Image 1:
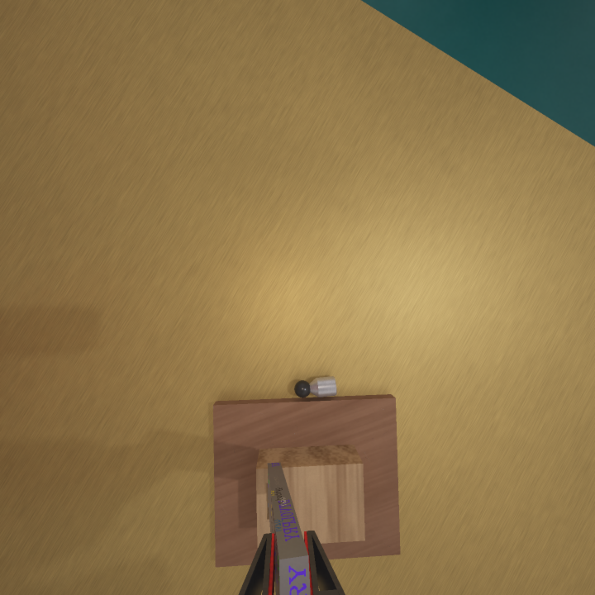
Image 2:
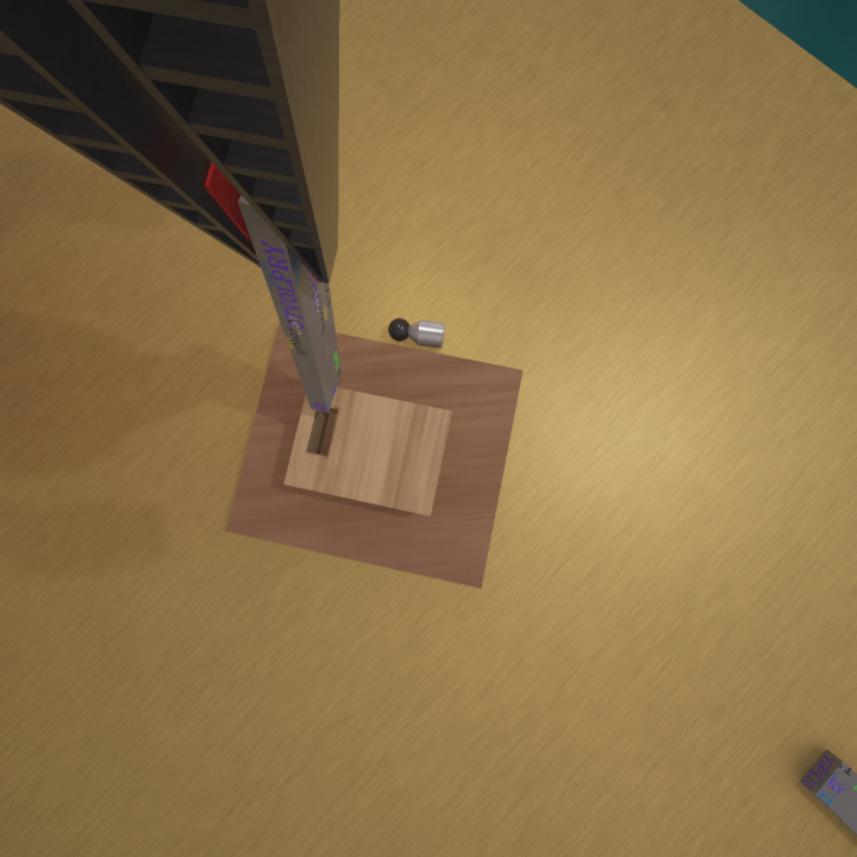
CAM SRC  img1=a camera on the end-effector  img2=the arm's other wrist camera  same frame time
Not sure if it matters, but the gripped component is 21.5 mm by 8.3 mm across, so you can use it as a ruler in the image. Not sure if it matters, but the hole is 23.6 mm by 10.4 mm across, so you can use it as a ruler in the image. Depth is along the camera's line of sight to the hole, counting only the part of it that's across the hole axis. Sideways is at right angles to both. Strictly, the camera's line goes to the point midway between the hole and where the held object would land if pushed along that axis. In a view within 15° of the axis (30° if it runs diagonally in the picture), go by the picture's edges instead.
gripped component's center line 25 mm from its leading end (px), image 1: [276, 496]
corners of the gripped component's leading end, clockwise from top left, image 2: [324, 369], [341, 373], [328, 413], [310, 408]
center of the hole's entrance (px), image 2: [321, 430]
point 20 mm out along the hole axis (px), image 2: [307, 426]
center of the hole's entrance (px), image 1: [274, 502]
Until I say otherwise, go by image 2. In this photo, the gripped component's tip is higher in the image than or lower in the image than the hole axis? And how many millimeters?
18 mm higher
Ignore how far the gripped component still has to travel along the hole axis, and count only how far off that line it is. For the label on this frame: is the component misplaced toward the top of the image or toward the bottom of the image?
Top
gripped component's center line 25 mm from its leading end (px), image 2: [320, 362]
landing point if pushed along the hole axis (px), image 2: [331, 394]
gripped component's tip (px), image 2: [326, 390]
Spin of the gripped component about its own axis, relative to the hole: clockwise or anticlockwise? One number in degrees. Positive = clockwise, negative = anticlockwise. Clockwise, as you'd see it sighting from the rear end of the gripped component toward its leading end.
0
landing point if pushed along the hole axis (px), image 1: [274, 473]
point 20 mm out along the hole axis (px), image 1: [273, 527]
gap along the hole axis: 8 mm
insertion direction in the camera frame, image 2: [0.02, 0.10, 0.99]
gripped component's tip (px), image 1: [274, 482]
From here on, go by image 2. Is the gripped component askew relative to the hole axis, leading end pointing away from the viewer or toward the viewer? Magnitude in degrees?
1° away
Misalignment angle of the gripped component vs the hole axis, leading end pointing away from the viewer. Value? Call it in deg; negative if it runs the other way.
1
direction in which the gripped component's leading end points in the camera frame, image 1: [-0.14, 0.32, 0.94]
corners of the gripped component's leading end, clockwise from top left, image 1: [267, 463], [280, 462], [281, 501], [268, 502]
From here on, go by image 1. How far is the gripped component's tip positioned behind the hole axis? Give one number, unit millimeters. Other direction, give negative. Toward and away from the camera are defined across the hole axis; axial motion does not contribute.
-18
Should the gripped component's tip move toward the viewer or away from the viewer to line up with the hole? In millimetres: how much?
18 mm away
